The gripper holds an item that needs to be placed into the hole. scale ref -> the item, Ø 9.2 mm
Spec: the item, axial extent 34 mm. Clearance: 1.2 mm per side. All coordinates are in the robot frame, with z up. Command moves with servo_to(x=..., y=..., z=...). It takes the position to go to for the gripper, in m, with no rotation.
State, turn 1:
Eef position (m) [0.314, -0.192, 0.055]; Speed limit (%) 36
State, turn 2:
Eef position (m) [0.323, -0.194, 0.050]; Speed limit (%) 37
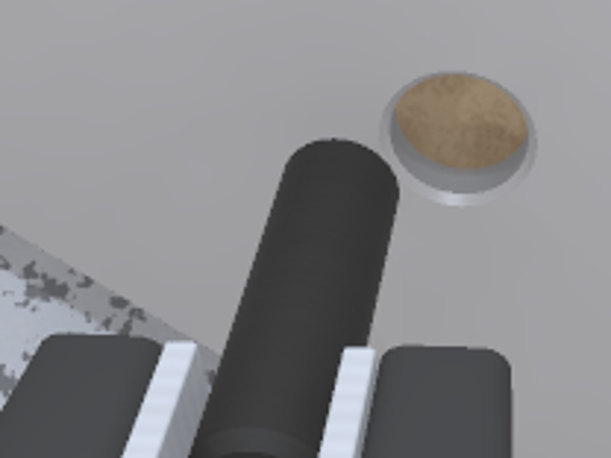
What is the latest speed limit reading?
37%

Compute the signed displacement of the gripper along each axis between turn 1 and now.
[0.009, -0.002, -0.005]
